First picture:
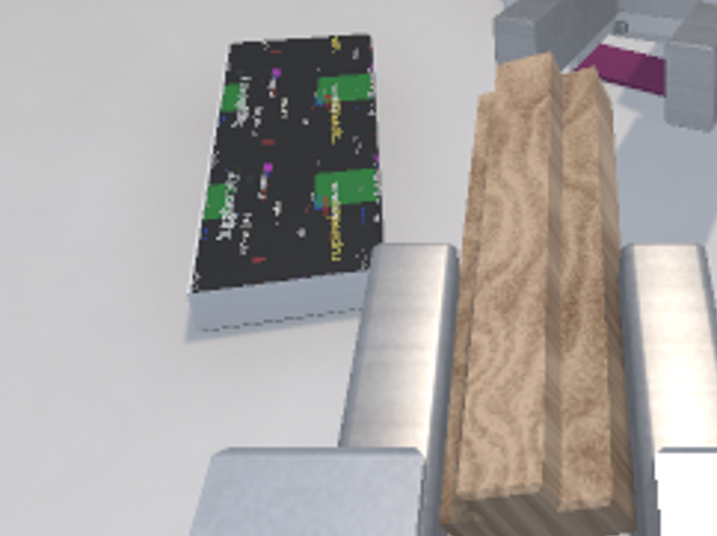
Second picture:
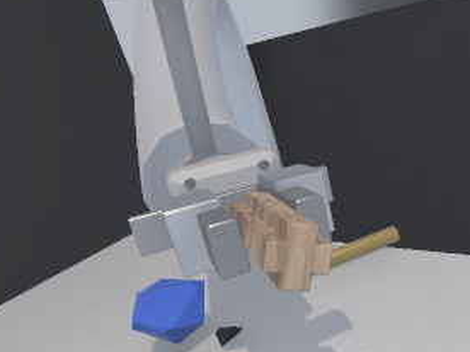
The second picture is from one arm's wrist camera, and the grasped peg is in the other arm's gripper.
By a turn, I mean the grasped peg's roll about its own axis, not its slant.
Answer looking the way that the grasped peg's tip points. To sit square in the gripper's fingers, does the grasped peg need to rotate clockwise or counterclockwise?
clockwise
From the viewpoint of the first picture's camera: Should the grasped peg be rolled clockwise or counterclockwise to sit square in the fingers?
clockwise
